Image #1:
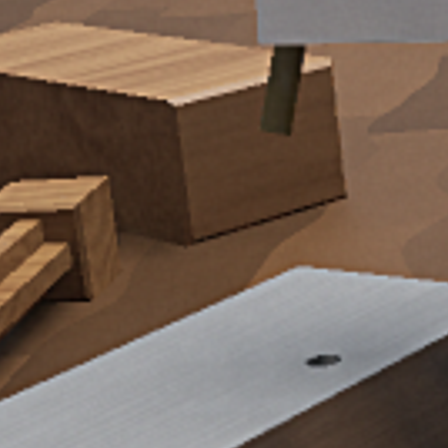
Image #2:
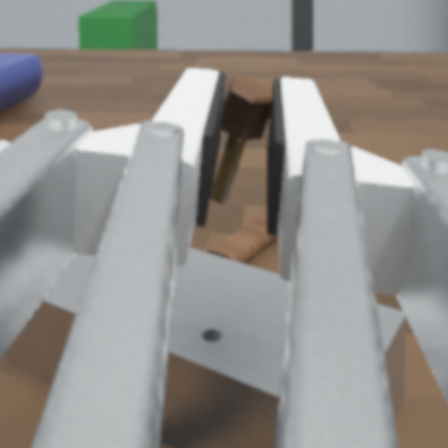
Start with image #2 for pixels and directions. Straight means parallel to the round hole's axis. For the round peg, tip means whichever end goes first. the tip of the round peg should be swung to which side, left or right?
right
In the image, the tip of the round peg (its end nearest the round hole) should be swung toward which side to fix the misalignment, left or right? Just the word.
right
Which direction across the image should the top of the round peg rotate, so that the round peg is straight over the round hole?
Left
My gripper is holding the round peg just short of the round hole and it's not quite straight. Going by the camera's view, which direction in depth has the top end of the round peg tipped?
Toward the camera
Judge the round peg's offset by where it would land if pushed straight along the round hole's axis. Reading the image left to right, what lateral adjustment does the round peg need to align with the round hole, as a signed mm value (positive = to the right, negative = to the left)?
-1.8 mm
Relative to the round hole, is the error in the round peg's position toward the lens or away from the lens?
Away from the lens
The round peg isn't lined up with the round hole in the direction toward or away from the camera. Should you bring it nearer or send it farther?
Nearer
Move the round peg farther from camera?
No
